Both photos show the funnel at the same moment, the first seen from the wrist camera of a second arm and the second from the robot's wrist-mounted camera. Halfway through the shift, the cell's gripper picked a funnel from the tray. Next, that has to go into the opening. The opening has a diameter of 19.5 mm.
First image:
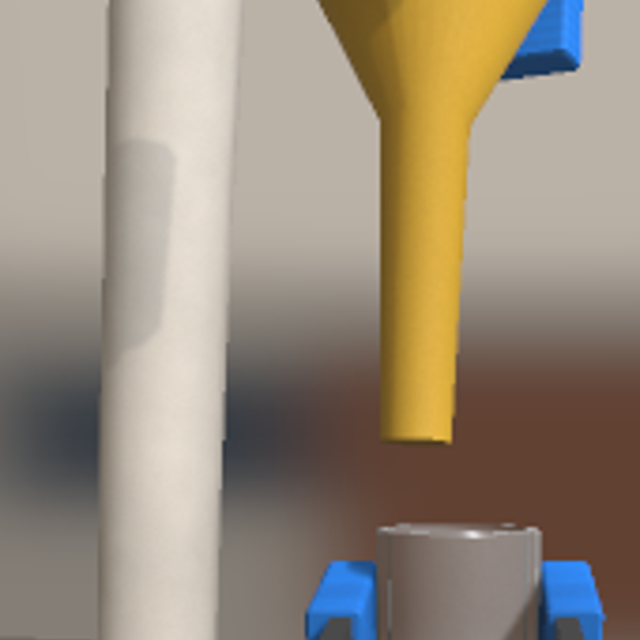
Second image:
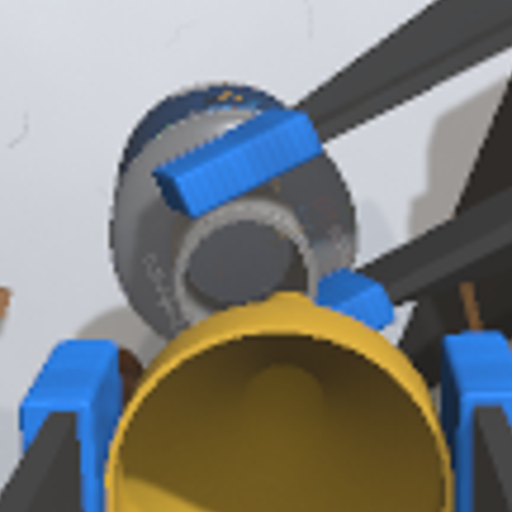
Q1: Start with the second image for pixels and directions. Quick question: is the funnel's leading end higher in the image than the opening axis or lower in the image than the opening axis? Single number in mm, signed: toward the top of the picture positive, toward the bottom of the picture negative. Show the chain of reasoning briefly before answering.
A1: Tip at [288, 323], opening at [245, 283]
Gap along the axis ≈ 11.7 mm
Pushed straight in, it lands at [282, 305]
Its miss has a component of 22.8 px toward the bottom of the picture
Scale that way ≈ 6.35 px/mm
Offset = 22.8 / 6.35 = 3.6 mm
Final answer: -3.6

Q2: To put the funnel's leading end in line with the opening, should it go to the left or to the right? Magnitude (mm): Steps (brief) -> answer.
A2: Tip at [288, 323], opening at [245, 283]
Gap along the axis ≈ 11.7 mm
Pushed straight in, it lands at [282, 305]
Its miss has a component of 36.5 px to the right
Scale that way ≈ 6.4 px/mm
Offset = 36.5 / 6.4 = 5.7 mm
Final answer: Left, 5.7 mm

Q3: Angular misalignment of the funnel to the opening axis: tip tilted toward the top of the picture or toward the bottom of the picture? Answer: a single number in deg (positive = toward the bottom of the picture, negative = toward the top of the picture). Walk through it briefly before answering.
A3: Tip at [288, 323]
50 mm back along its center line: [282, 425]
If it were straight, that would be at [322, 421]
The difference has a component of 3.8 px toward the bottom of the picture
At about 8.09 px/mm, that's 3.8 / 8.09 = 0.5 mm
Its back end leans asin(0.5 / 50) = 1° that way, so its tip points toward the top of the picture
Final answer: -1

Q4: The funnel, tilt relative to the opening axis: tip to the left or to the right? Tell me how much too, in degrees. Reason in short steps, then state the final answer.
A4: Tip at [288, 323]
50 mm back along its center line: [282, 425]
If it were straight, that would be at [322, 421]
The difference has a component of 39.4 px to the left
At about 8.35 px/mm, that's 39.4 / 8.35 = 4.7 mm
Its back end leans asin(4.7 / 50) = 5° that way, so its tip points to the right
Final answer: Right, 5°

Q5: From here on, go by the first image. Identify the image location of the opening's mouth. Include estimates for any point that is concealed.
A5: [458, 528]

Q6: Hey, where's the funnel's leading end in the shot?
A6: [415, 442]

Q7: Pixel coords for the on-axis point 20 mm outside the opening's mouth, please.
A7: [458, 381]

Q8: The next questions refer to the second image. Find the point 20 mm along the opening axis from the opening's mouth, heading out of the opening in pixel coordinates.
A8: [253, 312]

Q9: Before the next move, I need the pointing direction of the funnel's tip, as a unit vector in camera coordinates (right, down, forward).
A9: [0.02, -0.32, 0.95]

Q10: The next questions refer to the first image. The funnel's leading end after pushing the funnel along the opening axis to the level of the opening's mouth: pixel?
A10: [415, 529]

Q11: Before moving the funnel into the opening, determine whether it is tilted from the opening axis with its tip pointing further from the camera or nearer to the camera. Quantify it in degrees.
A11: Nearer, 5°

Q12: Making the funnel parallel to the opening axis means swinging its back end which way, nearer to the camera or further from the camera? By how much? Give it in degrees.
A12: Nearer, 5°
